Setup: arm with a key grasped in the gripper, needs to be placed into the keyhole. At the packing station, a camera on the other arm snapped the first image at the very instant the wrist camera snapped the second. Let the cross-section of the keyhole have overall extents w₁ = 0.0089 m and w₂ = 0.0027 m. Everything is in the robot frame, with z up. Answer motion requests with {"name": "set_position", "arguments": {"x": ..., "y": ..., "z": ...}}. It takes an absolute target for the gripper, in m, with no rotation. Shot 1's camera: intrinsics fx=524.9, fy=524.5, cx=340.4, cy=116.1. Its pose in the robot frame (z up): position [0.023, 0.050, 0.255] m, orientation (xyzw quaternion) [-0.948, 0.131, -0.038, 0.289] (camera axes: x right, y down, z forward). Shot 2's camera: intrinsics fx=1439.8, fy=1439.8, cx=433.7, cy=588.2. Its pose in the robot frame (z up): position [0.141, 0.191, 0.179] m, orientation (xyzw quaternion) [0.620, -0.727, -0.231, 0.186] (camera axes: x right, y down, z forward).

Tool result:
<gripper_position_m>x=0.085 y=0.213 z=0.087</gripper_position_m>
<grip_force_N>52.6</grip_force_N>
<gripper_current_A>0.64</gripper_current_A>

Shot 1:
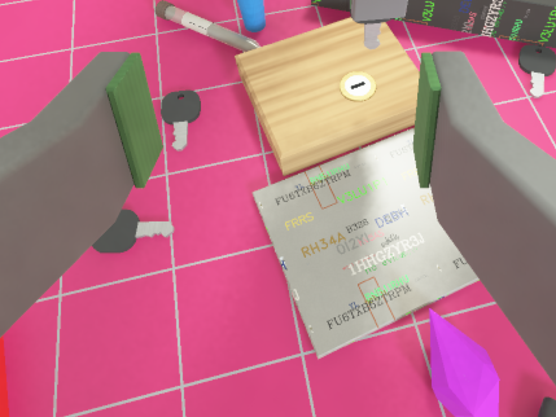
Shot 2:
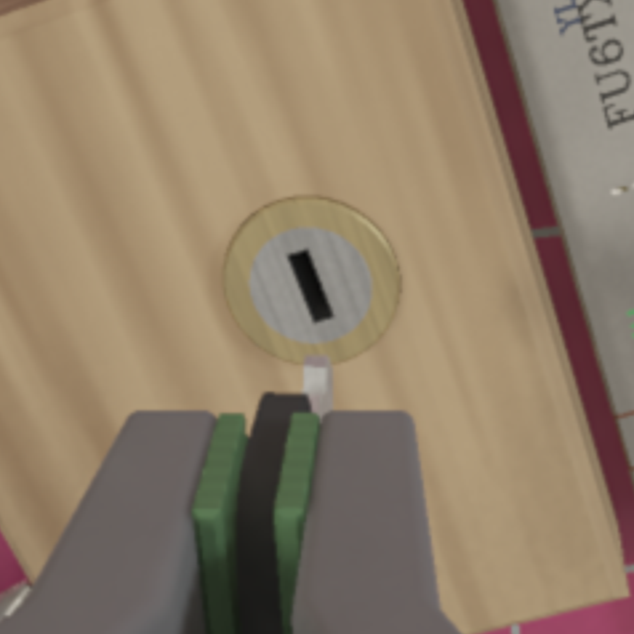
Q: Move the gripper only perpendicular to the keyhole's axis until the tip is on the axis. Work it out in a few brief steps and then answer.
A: Now at x=0.085 y=0.213 z=0.087
Move by x=-0.005 y=0.005 z=0.000
x: 0.085 - 0.005 = 0.080
y: 0.213 + 0.005 = 0.218
z: 0.087 + 0.000 = 0.087
=> {"name": "set_position", "arguments": {"x": 0.080, "y": 0.218, "z": 0.087}}
